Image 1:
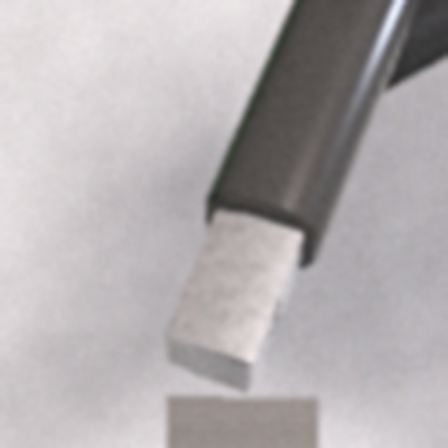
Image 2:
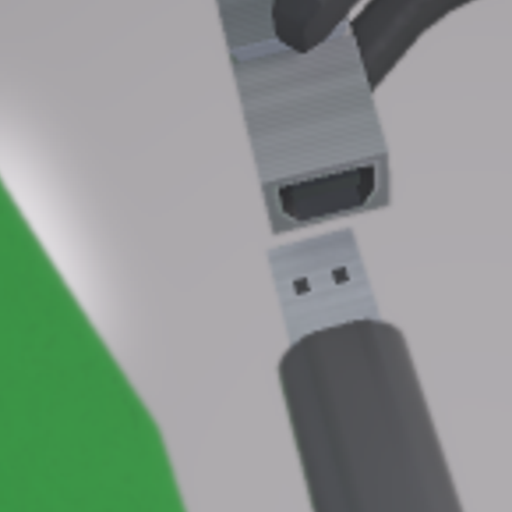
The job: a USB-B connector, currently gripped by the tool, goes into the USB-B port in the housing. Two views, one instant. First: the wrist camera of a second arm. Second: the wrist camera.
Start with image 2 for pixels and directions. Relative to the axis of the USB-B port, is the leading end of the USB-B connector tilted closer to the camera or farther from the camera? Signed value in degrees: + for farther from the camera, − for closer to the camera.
20

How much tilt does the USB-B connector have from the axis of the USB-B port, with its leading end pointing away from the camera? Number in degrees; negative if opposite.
20

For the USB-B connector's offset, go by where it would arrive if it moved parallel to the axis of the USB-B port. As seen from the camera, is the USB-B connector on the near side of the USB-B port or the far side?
far

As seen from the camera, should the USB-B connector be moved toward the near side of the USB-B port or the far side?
near

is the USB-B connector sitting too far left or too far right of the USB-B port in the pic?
too far left
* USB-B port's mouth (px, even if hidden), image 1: (242, 418)
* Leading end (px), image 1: (207, 366)
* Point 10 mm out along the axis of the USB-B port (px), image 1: (243, 296)
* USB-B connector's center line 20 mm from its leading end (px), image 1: (292, 155)
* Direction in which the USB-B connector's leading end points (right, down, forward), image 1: [-0.35, 0.92, -0.18]
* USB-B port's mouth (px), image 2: (328, 195)
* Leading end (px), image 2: (314, 263)
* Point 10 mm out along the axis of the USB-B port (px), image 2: (354, 292)
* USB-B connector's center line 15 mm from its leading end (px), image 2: (350, 386)
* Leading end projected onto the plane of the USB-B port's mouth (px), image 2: (302, 215)
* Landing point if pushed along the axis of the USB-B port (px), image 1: (206, 428)
